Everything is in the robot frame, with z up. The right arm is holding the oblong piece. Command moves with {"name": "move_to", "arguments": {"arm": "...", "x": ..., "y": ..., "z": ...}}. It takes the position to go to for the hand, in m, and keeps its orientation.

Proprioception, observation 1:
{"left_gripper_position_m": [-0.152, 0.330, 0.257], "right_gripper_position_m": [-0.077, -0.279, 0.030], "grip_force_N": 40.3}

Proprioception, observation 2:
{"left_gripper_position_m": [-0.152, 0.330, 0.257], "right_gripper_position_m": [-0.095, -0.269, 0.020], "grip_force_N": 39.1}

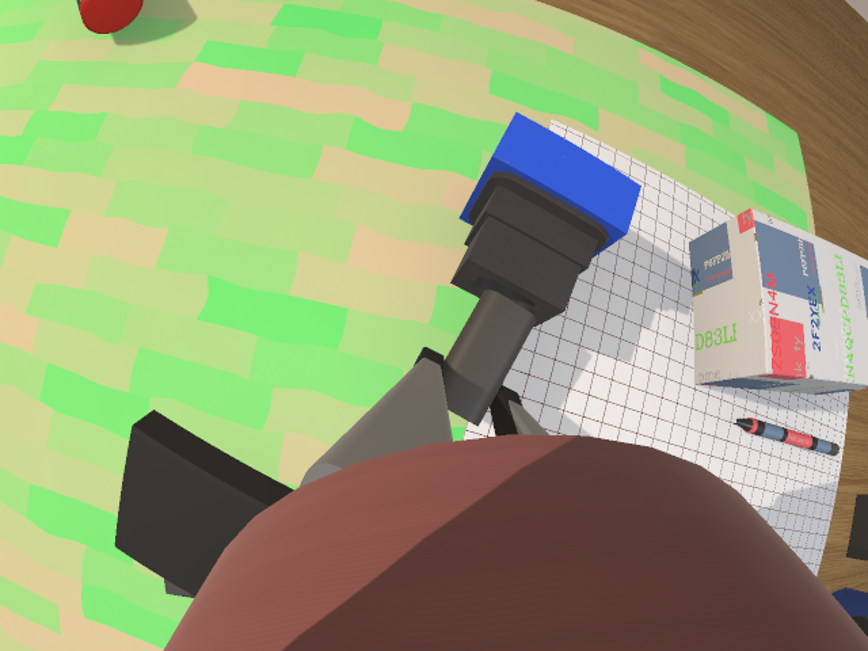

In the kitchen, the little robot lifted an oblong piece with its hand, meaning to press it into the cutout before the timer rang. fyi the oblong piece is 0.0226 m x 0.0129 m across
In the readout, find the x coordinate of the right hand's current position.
-0.095
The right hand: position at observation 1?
[-0.077, -0.279, 0.030]
